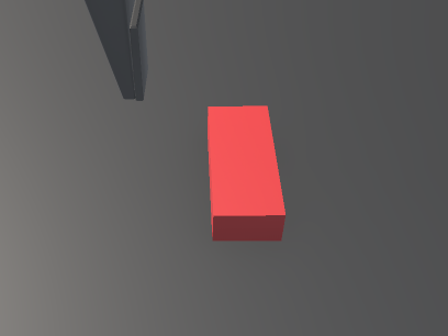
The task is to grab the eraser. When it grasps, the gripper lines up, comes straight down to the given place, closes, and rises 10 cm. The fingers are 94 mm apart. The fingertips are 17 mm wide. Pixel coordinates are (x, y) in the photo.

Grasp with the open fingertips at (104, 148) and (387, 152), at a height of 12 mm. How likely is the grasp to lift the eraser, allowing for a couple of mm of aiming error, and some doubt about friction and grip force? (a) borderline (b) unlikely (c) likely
a
